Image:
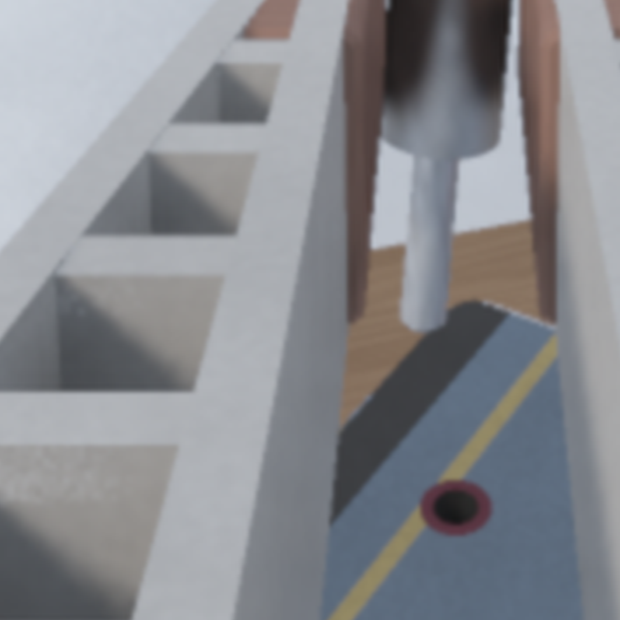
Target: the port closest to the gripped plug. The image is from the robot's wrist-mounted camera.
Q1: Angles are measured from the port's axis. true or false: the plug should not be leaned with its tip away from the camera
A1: false
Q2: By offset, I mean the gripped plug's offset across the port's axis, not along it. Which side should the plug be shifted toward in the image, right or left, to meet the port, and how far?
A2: Right, 2.9 mm
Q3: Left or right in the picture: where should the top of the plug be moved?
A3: Left
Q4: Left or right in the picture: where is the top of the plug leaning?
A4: Right
